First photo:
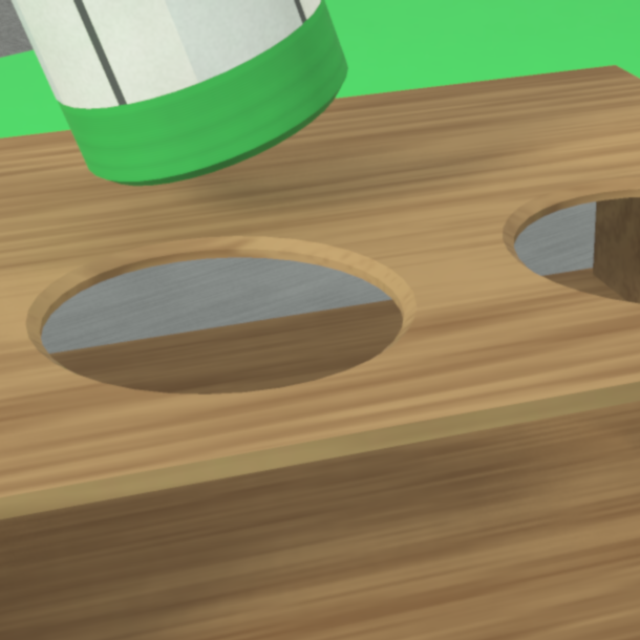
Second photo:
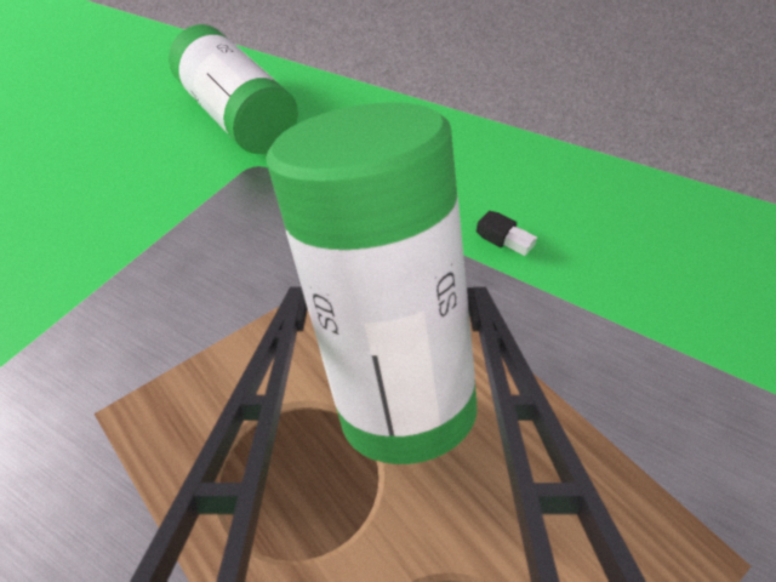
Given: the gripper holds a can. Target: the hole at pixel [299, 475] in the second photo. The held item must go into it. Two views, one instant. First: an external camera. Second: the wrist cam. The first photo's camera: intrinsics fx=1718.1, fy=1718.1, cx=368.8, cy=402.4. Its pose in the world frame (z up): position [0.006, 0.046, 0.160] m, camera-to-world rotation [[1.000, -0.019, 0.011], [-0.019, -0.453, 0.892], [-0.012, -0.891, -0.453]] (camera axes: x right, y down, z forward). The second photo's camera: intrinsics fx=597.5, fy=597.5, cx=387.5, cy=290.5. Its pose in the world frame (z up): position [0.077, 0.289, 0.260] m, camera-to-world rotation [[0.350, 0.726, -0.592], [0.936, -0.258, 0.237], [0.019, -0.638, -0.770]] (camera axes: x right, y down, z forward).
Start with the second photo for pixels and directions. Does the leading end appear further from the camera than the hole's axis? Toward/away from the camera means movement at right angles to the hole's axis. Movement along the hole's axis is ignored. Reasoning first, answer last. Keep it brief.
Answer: The second photo: leading end at (409, 412), hole at (299, 475)
The first photo: leading end at (220, 121), hole at (222, 307)
Let g be the gap along the axis, d the offset away from the second photo's camera, and s the offset to the right in the second photo
s ≈ 40.2 mm
In the second photo it looks 10.2 mm out along the axis: 0.4 g + 0.89 d - 0.21 s = 10.2
In the first photo it looks 32.2 mm out along the axis: 0.92 g + 0.14 d + 0.38 s = 32.2
Solving: g = 16.3 mm, d = 13.6 mm
=> yes

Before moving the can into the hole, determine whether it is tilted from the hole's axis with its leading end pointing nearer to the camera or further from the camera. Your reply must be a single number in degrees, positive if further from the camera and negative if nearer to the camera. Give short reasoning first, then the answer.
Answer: If it were straight, the can would be seen about 28° from end-on
It's seen about 44° from end-on
Its upper end leans 44 - 28 = 16° further from the camera, so its leading end points nearer to the camera
=> -16

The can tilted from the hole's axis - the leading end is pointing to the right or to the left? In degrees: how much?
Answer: 8 degrees right

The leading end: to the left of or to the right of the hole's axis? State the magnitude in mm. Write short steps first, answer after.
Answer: Leading end at (409, 412), hole at (299, 475)
Gap along the axis ≈ 16.7 mm
Pushed straight in, it lands at (407, 434)
Its miss has a component of 109.5 px to the right
Scale that way ≈ 2.72 px/mm
Offset = 109.5 / 2.72 = 40.3 mm
=> 40.3 mm right
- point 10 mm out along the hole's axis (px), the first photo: (219, 247)
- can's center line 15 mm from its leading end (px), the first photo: (188, 43)
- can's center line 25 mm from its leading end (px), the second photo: (399, 360)
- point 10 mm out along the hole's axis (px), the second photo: (297, 464)
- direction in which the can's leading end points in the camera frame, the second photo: [0.15, 0.81, 0.56]
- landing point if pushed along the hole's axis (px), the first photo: (225, 212)
